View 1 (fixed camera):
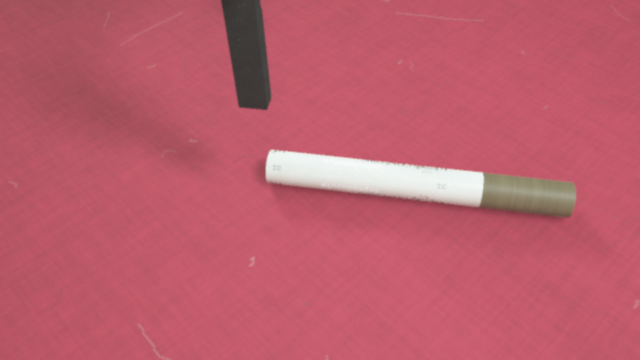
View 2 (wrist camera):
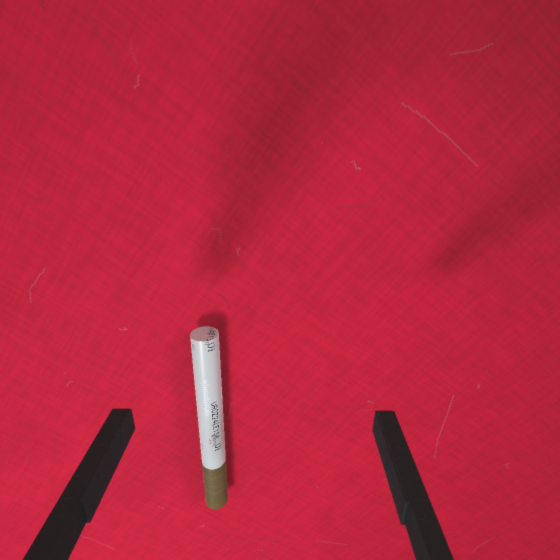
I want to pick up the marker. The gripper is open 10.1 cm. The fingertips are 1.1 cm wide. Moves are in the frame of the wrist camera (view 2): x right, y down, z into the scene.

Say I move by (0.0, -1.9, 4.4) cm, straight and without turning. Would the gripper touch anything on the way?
No
